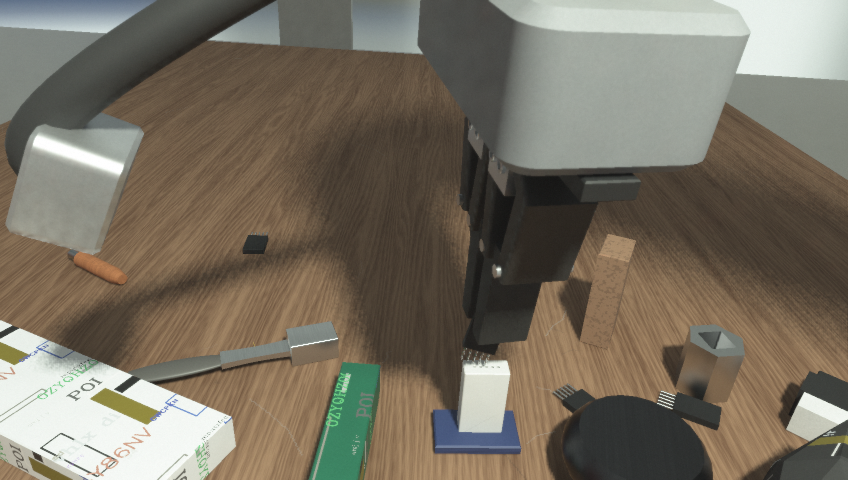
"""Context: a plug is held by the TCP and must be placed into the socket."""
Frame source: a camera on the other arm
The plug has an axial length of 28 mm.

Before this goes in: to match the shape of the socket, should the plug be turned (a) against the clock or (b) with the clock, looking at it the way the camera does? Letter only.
a
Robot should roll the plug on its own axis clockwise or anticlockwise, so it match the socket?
anticlockwise
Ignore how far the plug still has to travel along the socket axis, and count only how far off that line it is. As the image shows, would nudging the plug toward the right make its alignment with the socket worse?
No
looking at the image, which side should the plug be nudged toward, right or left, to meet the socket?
right
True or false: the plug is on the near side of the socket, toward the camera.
True
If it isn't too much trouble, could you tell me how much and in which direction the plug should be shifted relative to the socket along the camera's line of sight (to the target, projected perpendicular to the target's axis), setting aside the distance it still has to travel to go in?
1.0 mm away from the camera
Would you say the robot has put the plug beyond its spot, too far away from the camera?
No
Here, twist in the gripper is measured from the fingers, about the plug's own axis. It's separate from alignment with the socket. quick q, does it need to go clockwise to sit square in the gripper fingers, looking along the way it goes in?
no
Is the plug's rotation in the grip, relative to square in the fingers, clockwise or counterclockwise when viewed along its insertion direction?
Clockwise
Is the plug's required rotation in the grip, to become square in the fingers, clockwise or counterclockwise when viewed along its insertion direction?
Counterclockwise
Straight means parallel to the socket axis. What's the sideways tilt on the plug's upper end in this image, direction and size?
Right, 13°
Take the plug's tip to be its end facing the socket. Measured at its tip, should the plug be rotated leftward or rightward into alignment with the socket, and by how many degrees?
Rightward, 13°
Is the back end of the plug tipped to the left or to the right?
right
